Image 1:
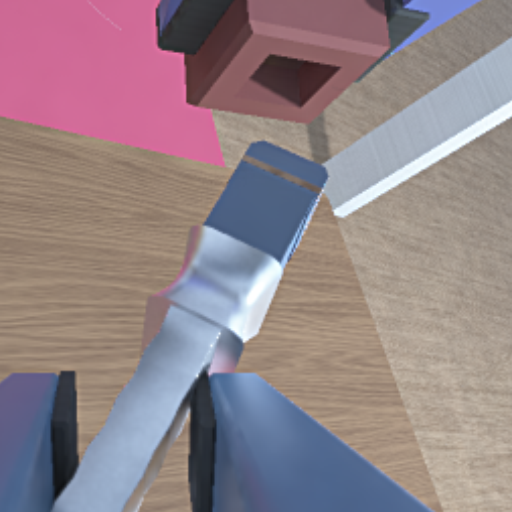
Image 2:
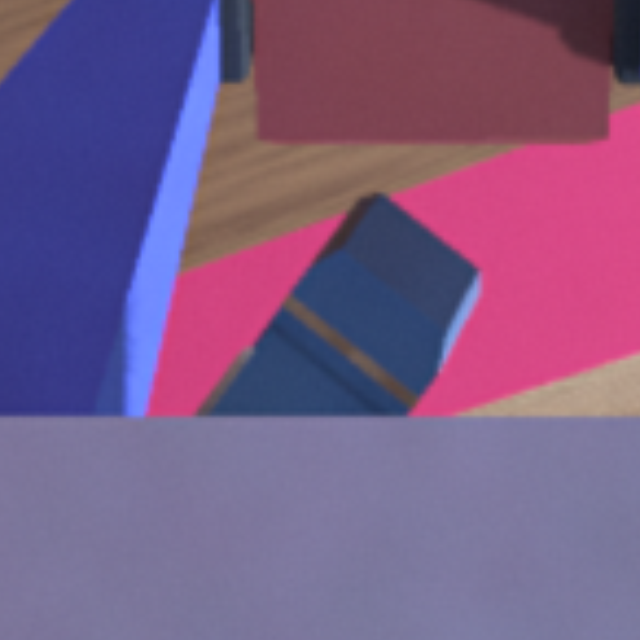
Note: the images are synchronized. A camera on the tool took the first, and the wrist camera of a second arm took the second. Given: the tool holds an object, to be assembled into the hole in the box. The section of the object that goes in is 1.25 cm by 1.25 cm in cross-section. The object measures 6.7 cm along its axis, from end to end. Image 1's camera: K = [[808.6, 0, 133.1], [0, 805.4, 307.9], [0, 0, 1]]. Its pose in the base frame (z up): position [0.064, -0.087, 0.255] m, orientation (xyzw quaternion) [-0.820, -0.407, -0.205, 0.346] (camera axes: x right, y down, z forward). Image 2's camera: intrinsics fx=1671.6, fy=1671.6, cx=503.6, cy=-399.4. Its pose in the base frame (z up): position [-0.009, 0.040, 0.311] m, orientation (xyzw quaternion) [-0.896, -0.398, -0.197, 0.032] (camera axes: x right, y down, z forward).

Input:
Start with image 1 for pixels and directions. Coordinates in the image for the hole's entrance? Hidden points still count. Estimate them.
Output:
(286, 82)
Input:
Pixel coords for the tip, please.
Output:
(287, 173)
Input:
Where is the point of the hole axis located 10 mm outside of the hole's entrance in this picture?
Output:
(291, 137)
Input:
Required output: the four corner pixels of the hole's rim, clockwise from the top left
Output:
(269, 53), (342, 67), (301, 108), (233, 97)
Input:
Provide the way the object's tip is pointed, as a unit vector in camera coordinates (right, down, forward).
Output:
[0.47, -0.77, 0.42]
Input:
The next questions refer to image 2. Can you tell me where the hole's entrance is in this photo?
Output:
(438, 63)
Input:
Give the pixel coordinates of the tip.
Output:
(412, 259)
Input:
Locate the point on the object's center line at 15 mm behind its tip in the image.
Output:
(313, 395)
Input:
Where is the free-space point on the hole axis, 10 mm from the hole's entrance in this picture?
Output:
(436, 176)
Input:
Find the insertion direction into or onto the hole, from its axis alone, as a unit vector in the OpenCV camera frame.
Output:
[0.02, -0.96, -0.28]
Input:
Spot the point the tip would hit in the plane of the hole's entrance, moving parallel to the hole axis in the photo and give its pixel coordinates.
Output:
(413, 68)
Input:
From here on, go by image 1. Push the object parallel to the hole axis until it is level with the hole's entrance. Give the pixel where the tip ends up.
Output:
(278, 78)
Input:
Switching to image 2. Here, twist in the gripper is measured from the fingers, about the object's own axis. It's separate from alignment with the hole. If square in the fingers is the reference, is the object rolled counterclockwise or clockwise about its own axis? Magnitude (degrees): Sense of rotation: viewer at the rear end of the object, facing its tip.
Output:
Clockwise, 3 deg
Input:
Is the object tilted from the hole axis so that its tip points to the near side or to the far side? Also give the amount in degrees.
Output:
Far side, 1 deg
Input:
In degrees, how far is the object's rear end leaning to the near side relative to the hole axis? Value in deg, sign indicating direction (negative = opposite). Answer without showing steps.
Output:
1
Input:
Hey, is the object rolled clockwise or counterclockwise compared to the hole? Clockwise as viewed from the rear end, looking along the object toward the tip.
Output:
Counterclockwise
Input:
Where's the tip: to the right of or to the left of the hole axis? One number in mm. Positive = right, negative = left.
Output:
-1.8
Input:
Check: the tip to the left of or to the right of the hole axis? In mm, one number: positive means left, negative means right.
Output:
1.8
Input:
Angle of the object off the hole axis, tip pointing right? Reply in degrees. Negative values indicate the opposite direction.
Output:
32
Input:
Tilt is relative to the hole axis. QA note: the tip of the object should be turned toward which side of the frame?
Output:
Left
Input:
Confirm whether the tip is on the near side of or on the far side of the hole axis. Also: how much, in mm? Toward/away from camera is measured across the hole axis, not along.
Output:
Near side, 0.7 mm
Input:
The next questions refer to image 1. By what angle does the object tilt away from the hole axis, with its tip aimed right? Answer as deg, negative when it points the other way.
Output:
26
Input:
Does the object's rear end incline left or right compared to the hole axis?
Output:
Left
